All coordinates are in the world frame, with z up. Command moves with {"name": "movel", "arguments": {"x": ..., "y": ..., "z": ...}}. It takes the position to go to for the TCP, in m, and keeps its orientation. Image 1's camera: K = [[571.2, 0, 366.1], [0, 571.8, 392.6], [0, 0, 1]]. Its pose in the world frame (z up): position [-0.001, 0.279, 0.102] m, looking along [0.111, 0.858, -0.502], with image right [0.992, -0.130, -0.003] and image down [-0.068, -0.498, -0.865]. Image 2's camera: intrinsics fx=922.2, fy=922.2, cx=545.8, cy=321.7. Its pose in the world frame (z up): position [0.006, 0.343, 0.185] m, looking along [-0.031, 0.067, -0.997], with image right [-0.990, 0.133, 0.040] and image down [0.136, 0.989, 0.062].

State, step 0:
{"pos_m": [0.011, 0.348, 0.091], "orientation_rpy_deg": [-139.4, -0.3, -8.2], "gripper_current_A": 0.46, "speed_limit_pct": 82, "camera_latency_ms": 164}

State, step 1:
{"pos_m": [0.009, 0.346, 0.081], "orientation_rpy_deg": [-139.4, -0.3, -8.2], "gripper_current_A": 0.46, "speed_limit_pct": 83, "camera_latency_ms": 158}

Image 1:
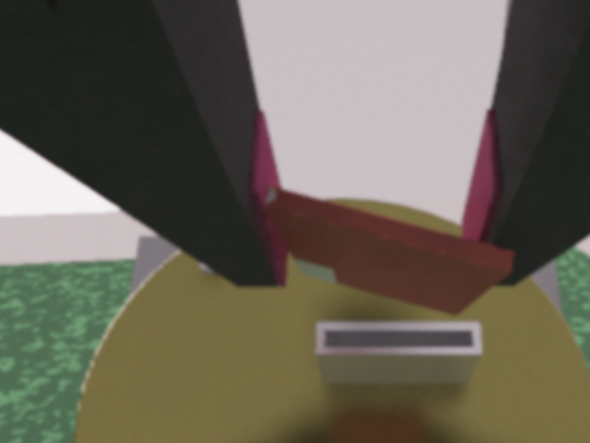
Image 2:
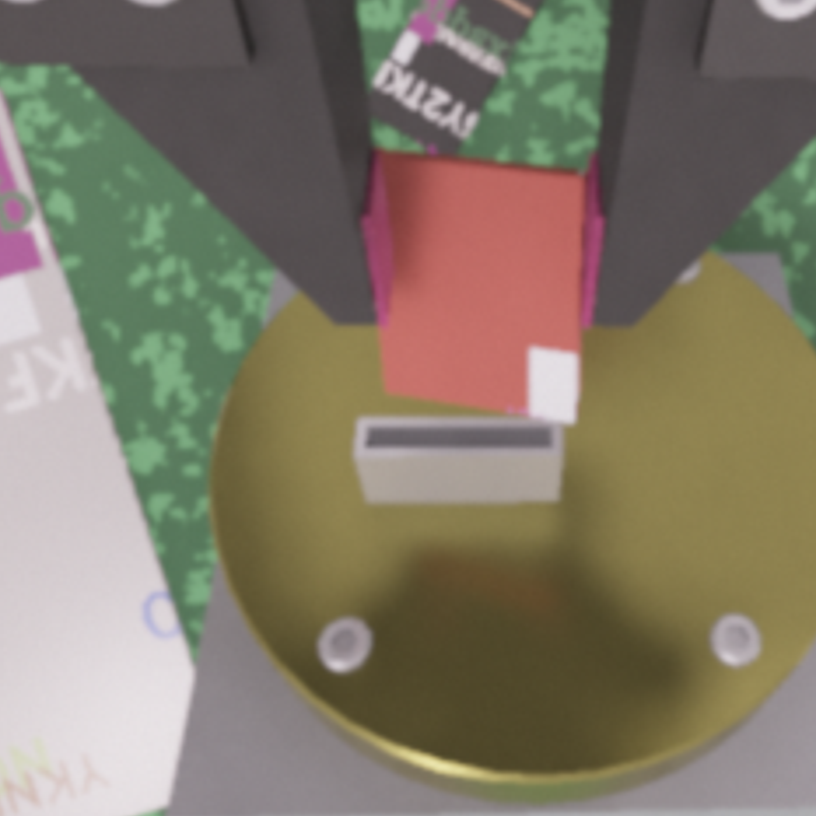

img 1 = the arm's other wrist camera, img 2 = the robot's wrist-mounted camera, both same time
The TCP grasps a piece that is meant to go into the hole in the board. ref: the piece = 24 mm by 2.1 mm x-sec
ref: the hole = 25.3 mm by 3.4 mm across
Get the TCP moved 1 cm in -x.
{"name": "movel", "arguments": {"x": -0.001, "y": 0.346, "z": 0.081}}
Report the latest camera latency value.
158 ms
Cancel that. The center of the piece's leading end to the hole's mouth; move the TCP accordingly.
{"name": "movel", "arguments": {"x": 0.013, "y": 0.352, "z": 0.070}}
